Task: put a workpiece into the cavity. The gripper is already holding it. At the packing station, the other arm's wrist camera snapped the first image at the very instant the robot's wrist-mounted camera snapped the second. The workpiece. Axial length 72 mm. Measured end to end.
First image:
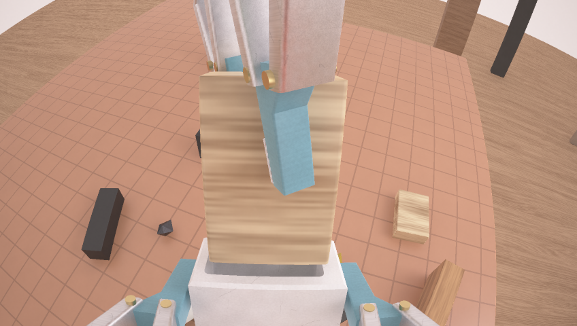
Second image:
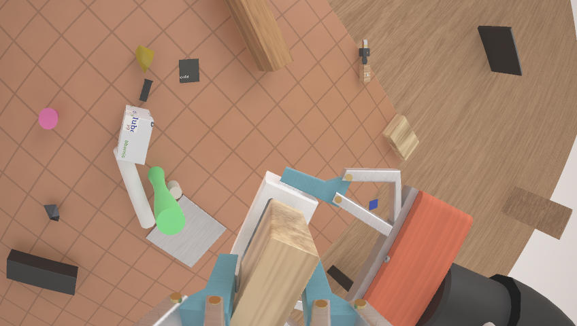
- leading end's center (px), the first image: (269, 249)
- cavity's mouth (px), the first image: (264, 260)
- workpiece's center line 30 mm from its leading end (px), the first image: (270, 185)
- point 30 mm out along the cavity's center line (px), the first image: (265, 198)
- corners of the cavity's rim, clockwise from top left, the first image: (211, 244), (318, 246), (324, 276), (203, 273)
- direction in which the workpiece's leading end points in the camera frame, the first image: [-0.04, 0.93, 0.36]
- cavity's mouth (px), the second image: (269, 240)
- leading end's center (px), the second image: (270, 240)
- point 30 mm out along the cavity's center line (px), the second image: (268, 258)
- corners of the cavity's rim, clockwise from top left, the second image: (269, 196), (303, 211), (269, 280), (237, 266)
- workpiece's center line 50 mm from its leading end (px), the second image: (269, 276)
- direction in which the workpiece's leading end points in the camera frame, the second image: [-0.04, -0.10, 0.99]
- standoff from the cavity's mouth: 6 mm
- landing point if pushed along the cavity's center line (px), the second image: (270, 237)
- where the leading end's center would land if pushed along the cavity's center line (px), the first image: (268, 260)
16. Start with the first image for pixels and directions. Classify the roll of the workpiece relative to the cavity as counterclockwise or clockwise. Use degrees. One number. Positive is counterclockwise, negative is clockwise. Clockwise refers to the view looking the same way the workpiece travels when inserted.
0
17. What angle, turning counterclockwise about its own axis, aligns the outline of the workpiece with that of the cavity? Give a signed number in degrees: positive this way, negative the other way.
0
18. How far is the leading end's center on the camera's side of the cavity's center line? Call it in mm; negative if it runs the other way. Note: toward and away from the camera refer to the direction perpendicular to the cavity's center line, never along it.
0
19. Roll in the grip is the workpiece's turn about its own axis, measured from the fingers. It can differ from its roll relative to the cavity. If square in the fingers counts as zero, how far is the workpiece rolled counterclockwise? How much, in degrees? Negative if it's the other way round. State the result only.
-22
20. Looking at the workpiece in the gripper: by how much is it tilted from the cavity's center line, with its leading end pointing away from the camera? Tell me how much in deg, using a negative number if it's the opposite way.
0
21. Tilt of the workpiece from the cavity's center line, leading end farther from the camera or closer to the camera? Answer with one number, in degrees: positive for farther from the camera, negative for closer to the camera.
0
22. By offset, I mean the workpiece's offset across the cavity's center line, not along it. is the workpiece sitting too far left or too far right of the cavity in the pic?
too far right
